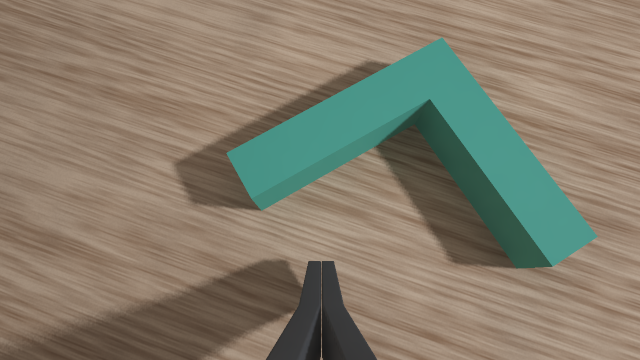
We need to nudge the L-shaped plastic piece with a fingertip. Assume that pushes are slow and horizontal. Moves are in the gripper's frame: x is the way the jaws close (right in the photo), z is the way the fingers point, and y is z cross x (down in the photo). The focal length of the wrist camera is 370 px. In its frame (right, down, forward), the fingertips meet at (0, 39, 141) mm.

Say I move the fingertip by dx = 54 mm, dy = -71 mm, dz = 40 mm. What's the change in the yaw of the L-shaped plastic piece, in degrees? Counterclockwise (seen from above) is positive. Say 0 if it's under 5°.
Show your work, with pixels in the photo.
The push goes from (321, 283) to (443, 90).
In the photo, it goes mostly up.
The center of mass is at (410, 145).
The push's line passes through the center of mass.
Pushing up, through the center of mass, slides it with almost no turn.
Answer: 0
